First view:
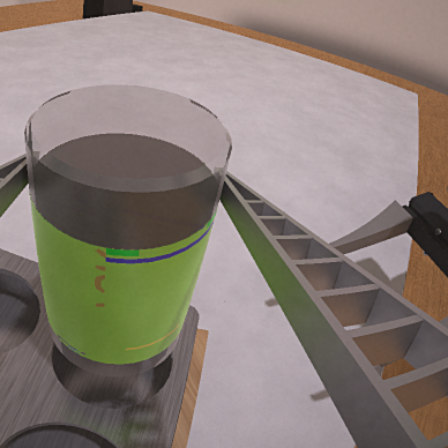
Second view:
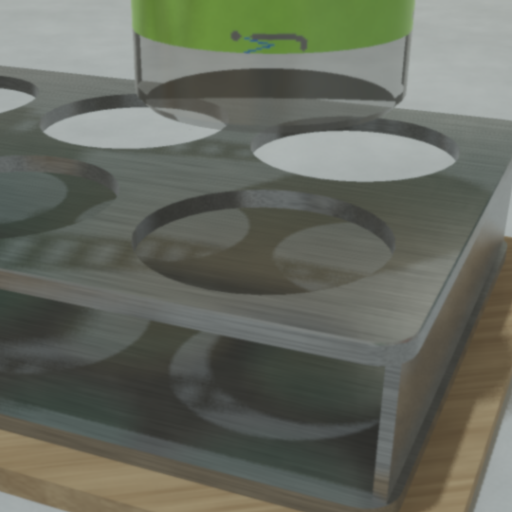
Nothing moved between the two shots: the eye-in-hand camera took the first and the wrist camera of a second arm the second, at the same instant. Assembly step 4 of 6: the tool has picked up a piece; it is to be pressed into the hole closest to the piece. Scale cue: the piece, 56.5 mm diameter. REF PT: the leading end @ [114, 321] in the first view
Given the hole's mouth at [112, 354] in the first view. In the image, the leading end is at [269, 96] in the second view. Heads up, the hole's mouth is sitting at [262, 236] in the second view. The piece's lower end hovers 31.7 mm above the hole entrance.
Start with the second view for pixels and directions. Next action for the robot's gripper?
It's lined up and straight, so slide it straight in.
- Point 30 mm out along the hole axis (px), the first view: [114, 325]
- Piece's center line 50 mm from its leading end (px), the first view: [120, 246]
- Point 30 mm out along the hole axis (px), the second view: [265, 104]
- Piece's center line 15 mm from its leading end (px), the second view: [271, 22]
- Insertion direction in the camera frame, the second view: [0.01, 0.86, 0.51]
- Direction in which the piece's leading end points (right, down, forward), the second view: [0.00, 0.86, 0.51]
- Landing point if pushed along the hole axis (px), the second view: [267, 236]
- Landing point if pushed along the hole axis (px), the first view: [112, 352]

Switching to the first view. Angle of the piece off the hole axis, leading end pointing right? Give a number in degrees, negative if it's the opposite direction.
0

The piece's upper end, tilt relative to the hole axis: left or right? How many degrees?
0 degrees
